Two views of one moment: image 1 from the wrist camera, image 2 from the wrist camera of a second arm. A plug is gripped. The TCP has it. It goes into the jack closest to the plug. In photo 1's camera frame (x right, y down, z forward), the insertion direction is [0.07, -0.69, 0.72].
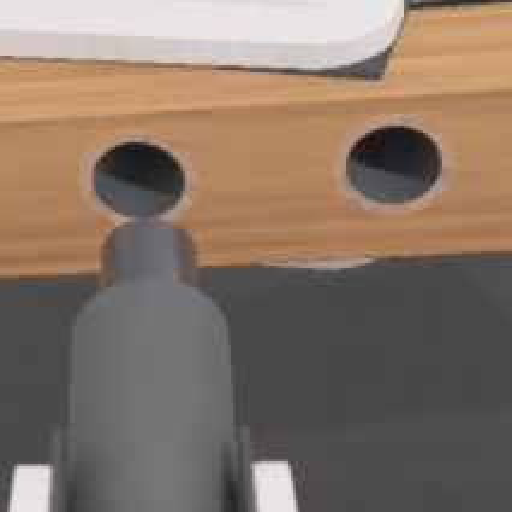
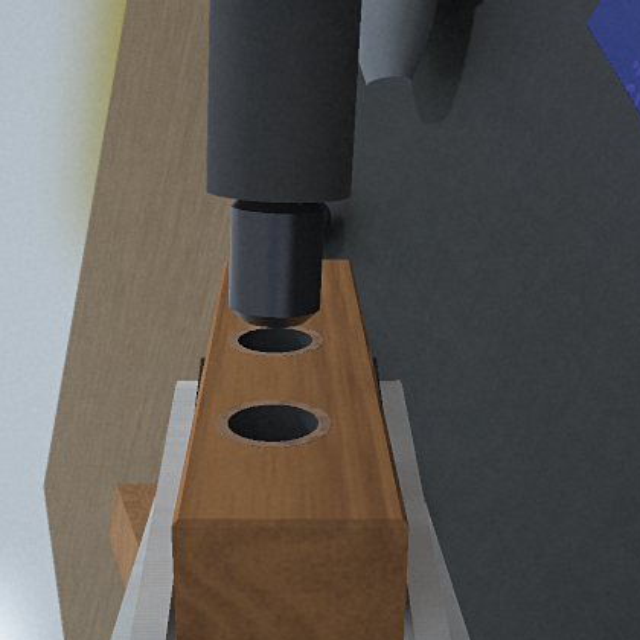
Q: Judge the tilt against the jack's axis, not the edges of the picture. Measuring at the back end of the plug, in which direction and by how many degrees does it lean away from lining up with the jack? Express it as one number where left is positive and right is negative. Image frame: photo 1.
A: -5°
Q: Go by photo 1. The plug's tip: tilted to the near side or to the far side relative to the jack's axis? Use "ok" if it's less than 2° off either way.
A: ok
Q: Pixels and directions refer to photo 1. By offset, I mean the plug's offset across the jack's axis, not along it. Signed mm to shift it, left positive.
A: 2.0 mm
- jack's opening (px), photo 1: [138, 180]
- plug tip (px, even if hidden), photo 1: [148, 246]
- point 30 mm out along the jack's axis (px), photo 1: [114, 364]
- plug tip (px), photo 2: [273, 319]
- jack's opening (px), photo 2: [273, 422]
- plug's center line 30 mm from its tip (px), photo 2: [284, 36]
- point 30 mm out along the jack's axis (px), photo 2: [270, 156]
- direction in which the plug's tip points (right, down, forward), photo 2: [-0.04, 0.96, 0.28]
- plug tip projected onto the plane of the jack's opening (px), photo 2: [274, 415]
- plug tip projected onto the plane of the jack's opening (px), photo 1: [156, 180]
